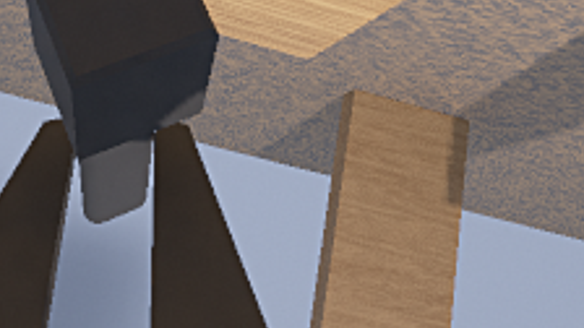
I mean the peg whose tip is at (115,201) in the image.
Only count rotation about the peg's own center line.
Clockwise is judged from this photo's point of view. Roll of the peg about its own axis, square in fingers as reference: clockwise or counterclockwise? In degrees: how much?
24° counterclockwise

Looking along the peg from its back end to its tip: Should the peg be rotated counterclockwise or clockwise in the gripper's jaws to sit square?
clockwise

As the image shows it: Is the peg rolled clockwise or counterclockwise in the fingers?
counterclockwise
